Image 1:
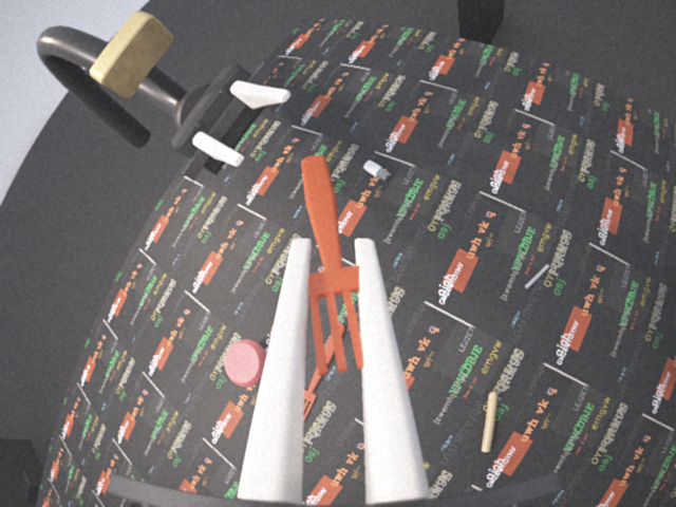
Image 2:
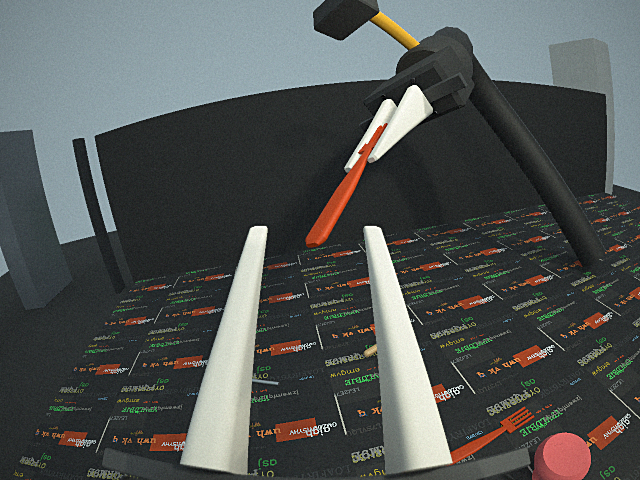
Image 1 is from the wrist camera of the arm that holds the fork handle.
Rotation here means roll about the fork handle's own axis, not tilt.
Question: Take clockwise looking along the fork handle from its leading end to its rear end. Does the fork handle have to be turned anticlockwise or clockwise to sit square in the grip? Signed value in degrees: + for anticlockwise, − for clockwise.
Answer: 7

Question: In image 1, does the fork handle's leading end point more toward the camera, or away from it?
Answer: away

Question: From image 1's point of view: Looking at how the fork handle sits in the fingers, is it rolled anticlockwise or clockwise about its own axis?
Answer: anticlockwise

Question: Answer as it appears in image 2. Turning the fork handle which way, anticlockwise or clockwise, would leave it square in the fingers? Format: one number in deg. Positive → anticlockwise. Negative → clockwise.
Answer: 7
